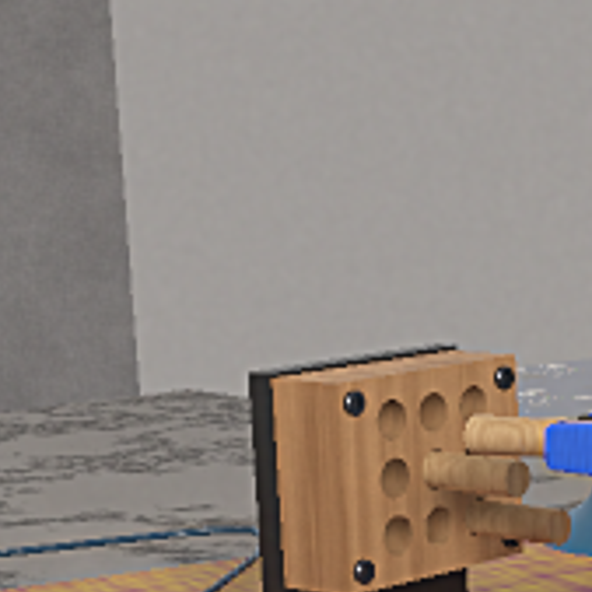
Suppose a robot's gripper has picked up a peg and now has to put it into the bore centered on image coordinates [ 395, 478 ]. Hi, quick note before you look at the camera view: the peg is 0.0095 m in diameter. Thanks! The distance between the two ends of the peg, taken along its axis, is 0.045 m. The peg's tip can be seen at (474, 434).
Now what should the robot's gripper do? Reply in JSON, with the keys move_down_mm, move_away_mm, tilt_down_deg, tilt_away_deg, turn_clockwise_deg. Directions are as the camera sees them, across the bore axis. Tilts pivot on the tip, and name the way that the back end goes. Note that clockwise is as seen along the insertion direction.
{"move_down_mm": 12.8, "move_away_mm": 6.0, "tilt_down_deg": 2, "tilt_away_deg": -12, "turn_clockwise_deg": 0}
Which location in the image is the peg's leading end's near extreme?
(464, 433)
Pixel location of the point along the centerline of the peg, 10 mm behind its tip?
(510, 436)
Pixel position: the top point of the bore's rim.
(397, 457)
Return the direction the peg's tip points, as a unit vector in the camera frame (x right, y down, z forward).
[-0.90, -0.07, 0.43]
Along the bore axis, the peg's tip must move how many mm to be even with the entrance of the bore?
31.4 mm
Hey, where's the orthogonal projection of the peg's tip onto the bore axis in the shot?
(486, 488)
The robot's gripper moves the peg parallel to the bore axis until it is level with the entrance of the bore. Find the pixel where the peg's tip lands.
(383, 425)
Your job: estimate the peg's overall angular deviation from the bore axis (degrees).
13
